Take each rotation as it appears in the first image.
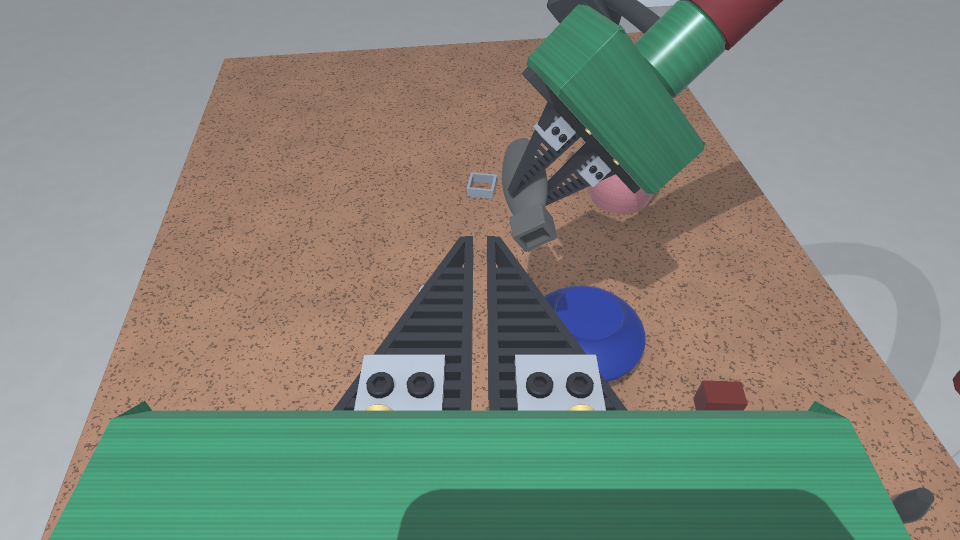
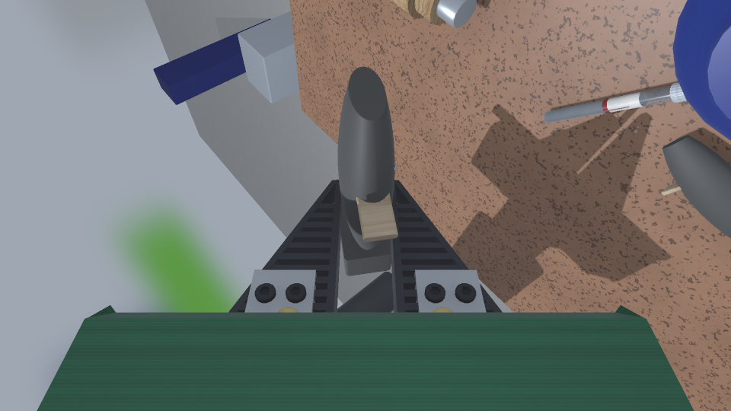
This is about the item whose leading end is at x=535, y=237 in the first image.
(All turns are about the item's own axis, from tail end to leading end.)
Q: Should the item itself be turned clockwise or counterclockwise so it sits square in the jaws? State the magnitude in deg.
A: Counterclockwise, 9°
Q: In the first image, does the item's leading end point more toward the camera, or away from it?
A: Toward
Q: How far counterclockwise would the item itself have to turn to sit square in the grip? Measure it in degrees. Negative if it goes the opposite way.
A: 9
